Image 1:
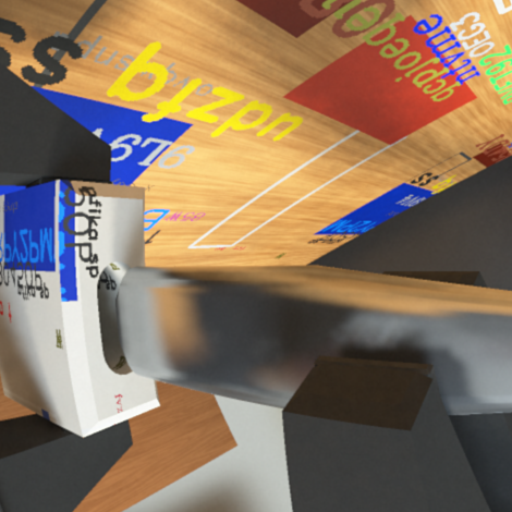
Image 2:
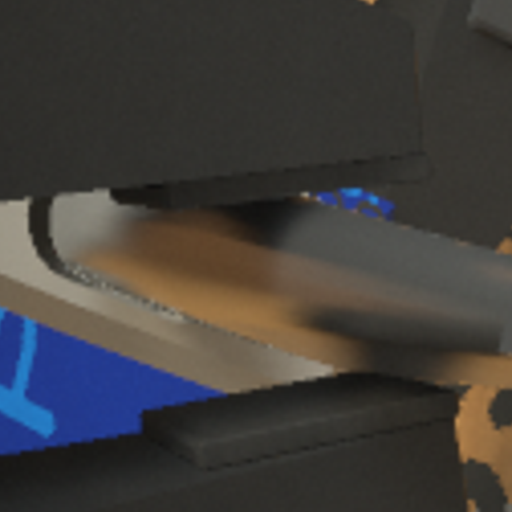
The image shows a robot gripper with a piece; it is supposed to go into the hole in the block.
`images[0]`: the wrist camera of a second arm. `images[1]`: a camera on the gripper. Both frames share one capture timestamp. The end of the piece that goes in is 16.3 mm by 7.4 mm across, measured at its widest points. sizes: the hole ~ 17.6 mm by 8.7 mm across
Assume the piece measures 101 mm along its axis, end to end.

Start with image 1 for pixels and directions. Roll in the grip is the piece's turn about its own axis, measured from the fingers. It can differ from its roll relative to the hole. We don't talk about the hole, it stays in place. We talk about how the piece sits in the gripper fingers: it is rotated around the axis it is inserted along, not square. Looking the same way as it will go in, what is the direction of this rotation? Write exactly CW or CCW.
CW
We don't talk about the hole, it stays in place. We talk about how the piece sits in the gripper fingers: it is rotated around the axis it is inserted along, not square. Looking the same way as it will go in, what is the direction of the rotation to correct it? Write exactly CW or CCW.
CCW
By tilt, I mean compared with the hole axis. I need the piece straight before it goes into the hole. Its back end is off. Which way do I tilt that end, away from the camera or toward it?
Away from the camera.
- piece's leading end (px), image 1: [128, 320]
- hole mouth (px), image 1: [120, 319]
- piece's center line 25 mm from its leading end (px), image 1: [237, 333]
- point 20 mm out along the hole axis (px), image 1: [205, 330]
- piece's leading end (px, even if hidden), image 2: [139, 243]
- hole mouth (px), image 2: [134, 240]
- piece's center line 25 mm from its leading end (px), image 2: [233, 264]
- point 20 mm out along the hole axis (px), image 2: [193, 275]
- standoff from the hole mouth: 2.2 mm
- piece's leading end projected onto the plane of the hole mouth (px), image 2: [133, 240]
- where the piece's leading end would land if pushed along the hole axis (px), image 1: [120, 319]
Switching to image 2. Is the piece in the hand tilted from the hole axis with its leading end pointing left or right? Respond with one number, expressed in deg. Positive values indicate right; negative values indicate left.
-3
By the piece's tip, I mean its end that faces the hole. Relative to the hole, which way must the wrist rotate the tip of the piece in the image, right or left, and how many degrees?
Right, 3 degrees
